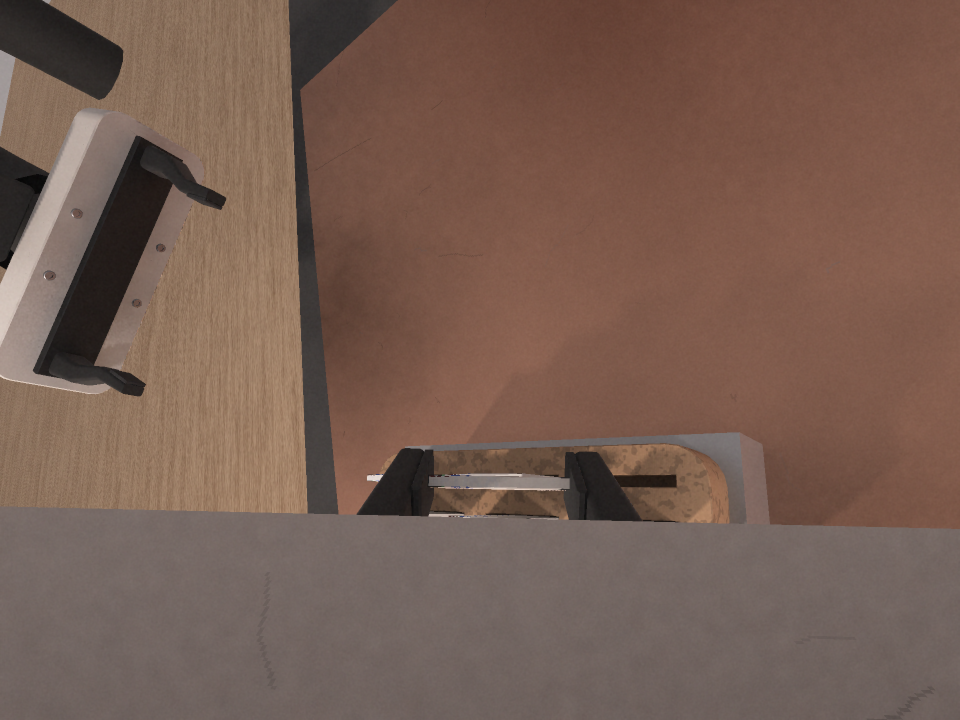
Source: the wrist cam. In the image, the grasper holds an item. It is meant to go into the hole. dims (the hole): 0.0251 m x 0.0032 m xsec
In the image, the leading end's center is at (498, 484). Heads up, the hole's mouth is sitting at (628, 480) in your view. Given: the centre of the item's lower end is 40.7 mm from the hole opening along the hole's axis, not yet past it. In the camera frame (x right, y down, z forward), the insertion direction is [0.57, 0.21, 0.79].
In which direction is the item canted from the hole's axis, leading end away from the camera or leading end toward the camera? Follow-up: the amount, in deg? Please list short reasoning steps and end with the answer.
Leading end at (498, 484)
30 mm back along its center line: (498, 482)
If it were straight, that would be at (408, 478)
The difference has a component of 73.5 px toward the camera
At about 4.49 px/mm, that's 73.5 / 4.49 = 16.4 mm
Its tail end leans asin(16.4 / 30) = 33° that way, so its leading end points away from the camera
Answer: Away, 33 deg
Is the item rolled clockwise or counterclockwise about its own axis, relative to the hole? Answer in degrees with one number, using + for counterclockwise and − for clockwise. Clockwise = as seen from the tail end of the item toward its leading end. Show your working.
Across its leading end, its midline runs from (445, 483) to (552, 485)
Matched to the hole, that would run from (445, 483) to (552, 485)
So it's rolled about 0°
Answer: 0
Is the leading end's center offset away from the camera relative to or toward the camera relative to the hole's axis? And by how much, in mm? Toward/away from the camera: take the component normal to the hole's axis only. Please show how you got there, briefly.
Leading end at (498, 484), hole at (628, 480)
Gap along the axis ≈ 40.7 mm
Pushed straight in, it lands at (578, 490)
Its miss has a component of 49.5 px away from the camera
Scale that way ≈ 3.46 px/mm
Offset = 49.5 / 3.46 = 14.3 mm
Answer: Away, 14.3 mm
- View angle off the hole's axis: 21 deg
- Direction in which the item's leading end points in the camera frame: [0.03, 0.23, 0.97]
